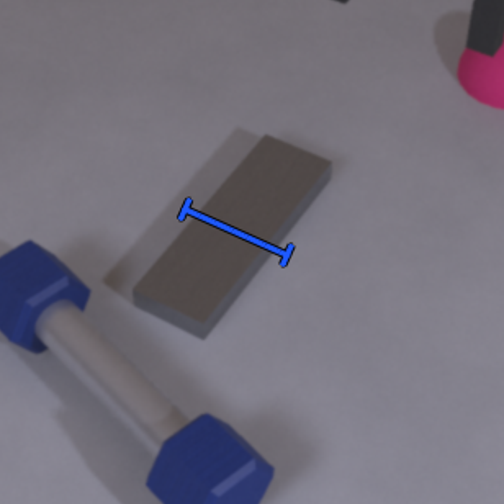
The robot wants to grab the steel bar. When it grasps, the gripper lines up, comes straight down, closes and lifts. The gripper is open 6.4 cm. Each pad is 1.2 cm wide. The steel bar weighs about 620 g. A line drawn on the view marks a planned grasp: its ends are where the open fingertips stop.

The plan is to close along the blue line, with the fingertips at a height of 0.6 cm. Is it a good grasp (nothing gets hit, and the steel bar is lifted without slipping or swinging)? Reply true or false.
true
